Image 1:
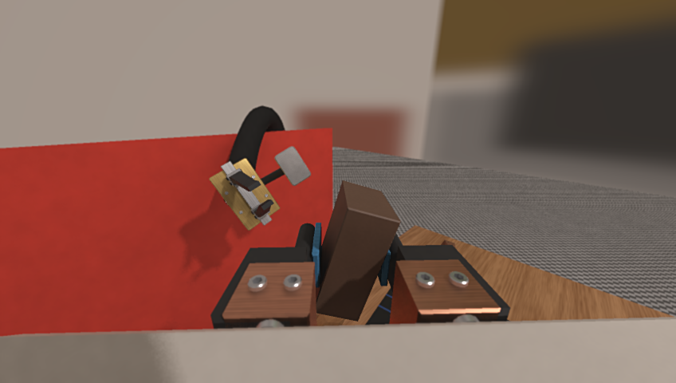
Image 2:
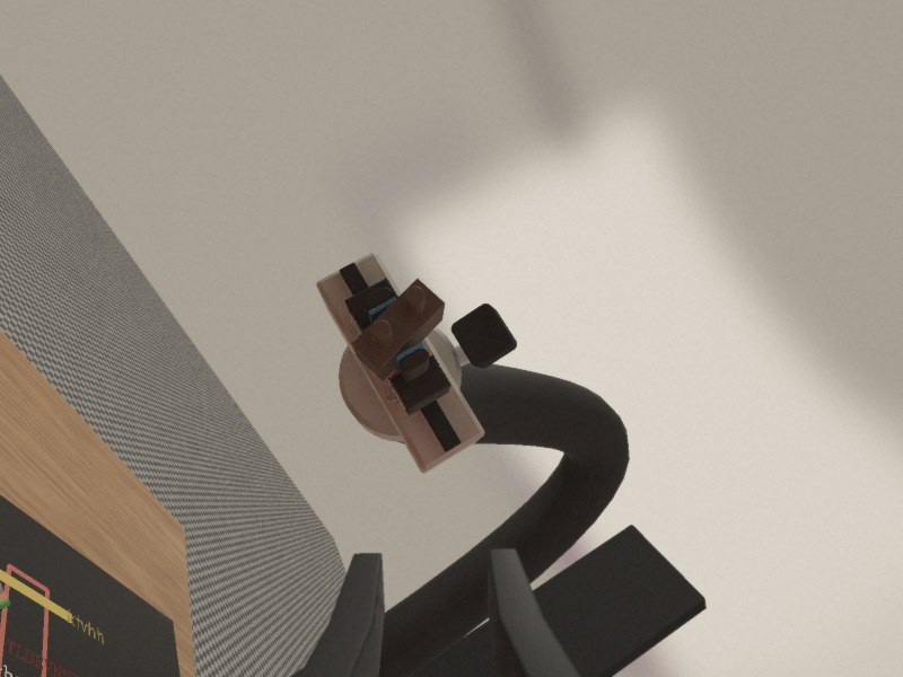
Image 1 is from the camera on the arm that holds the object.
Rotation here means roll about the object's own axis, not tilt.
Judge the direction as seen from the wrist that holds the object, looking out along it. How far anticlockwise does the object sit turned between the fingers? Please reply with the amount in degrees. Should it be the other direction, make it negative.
-16
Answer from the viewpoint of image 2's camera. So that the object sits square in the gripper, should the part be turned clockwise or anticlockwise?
clockwise
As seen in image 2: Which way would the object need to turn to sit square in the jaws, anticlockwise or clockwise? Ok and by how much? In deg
clockwise, 16°
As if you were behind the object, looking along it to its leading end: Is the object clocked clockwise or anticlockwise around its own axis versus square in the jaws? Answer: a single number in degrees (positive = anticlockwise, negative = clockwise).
-16
